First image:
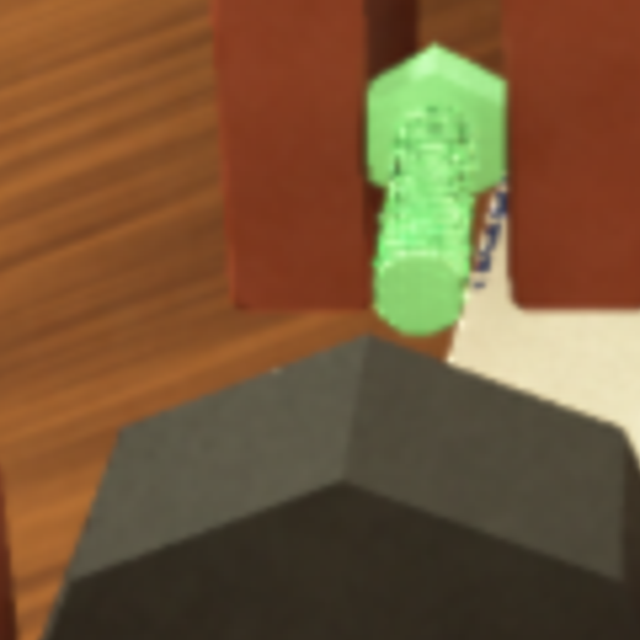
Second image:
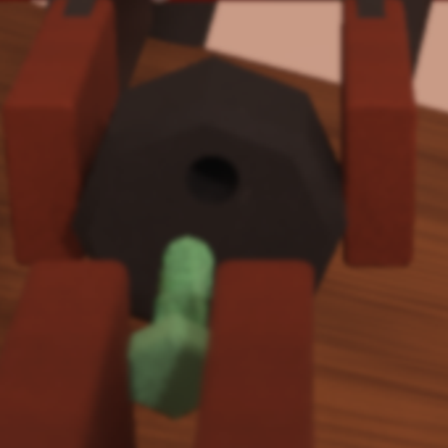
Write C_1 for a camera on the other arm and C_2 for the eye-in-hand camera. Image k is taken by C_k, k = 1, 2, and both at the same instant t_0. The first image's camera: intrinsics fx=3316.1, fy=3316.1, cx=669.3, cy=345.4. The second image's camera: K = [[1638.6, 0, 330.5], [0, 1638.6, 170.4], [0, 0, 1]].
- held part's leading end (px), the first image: (419, 295)
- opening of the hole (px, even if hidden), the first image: (365, 492)
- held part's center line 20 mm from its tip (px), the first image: (436, 143)
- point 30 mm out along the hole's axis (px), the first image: (410, 232)
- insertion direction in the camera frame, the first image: [0.00, 0.44, -0.90]
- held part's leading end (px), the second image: (188, 259)
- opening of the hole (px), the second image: (212, 179)
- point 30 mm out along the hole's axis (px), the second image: (192, 308)
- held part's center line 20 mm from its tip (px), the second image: (175, 357)
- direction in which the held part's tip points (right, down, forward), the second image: [-0.02, -0.40, 0.92]
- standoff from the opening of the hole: 0.0207 m
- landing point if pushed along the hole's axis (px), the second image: (202, 175)
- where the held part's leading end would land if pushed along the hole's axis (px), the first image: (389, 482)
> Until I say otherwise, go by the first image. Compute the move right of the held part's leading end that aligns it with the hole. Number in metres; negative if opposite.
-0.0010
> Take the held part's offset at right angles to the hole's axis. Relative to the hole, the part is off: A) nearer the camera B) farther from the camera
A
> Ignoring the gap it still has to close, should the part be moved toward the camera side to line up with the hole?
No
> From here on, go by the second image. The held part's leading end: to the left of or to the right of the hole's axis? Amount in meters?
left, 0.0012 m
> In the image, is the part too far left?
Yes
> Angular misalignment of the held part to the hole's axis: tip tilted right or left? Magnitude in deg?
left, 1 degree
